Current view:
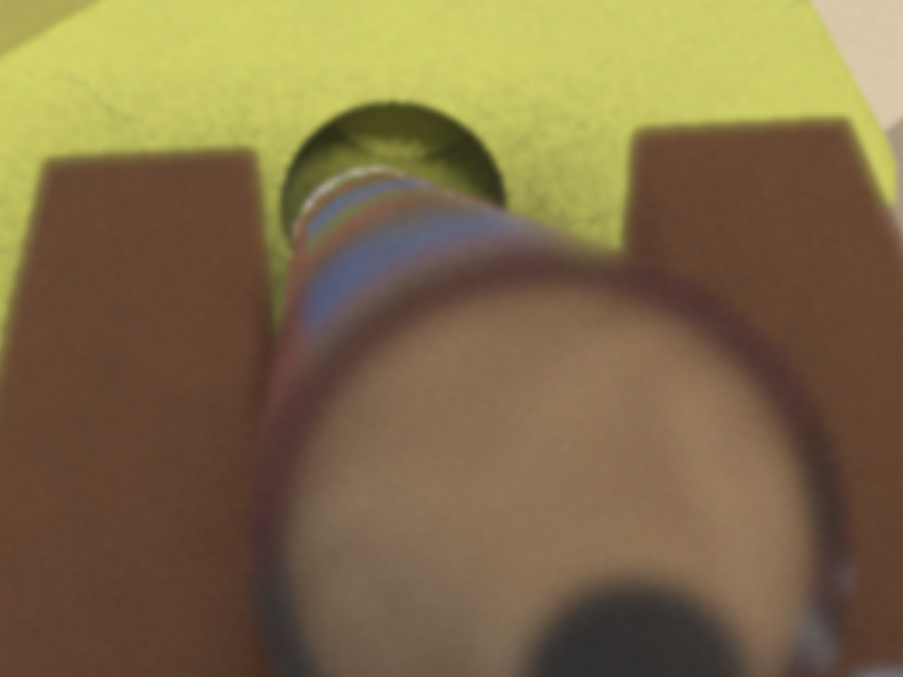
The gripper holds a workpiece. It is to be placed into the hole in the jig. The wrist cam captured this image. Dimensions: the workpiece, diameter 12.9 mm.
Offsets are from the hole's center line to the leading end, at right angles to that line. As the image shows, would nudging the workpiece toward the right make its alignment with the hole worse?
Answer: No
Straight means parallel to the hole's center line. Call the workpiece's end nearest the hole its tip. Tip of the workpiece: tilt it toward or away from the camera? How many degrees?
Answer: Toward, 18°
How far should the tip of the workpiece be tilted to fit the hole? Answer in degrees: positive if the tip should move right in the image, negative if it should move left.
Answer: +2°
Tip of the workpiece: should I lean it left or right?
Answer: Right.
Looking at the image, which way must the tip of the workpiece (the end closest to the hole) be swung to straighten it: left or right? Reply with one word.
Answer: right
